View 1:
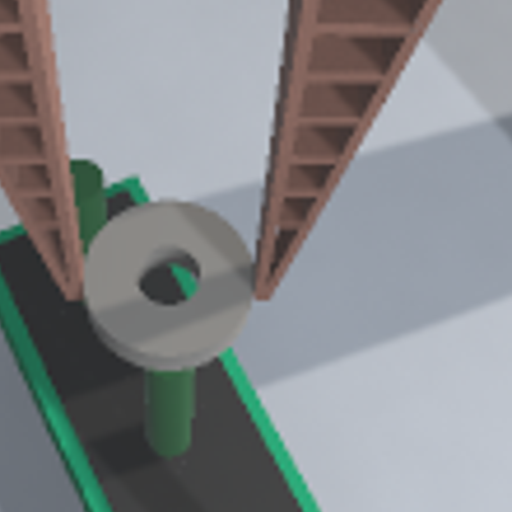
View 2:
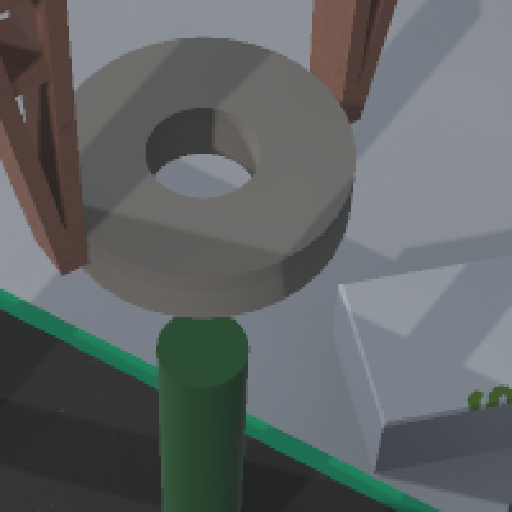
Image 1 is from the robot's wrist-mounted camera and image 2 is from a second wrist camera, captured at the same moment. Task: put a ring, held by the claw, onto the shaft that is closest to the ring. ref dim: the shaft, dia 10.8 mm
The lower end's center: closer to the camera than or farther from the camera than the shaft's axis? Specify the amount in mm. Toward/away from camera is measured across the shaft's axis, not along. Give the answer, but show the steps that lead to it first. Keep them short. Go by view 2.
View 2: lower end at (202, 197), shaft at (202, 347)
View 1: lower end at (168, 293), shaft at (168, 352)
Let g be the gap along the axis, d the offset away from view 2's camera, and s the offset to the right in view 2
s ≈ -0.1 mm
In view 2 it looks 15.3 mm out along the axis: 0.54 g + 0.84 d = 15.3
In view 1 it looks 10.6 mm out along the axis: 0.37 g - 0.77 d + 0.52 s = 10.6
Solving: g = 28.5 mm, d = -0.1 mm
So: Closer, 0.1 mm
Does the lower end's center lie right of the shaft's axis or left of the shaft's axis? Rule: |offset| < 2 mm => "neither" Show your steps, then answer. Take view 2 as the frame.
Lower end at (202, 197), shaft at (202, 347)
Gap along the axis ≈ 28.4 mm
Pushed straight on, it lands at (202, 347)
Its miss has a component of 0.6 px left
Scale that way ≈ 8.59 px/mm
Offset = 0.6 / 8.59 = 0.1 mm
So: neither
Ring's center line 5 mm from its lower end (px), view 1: (168, 280)
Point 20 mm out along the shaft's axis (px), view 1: (168, 311)
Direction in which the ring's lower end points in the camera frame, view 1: [0.00, 0.49, 0.87]
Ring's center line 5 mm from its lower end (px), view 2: (202, 166)
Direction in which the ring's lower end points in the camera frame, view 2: [0.00, 0.51, 0.86]
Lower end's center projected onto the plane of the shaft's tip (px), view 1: (169, 352)
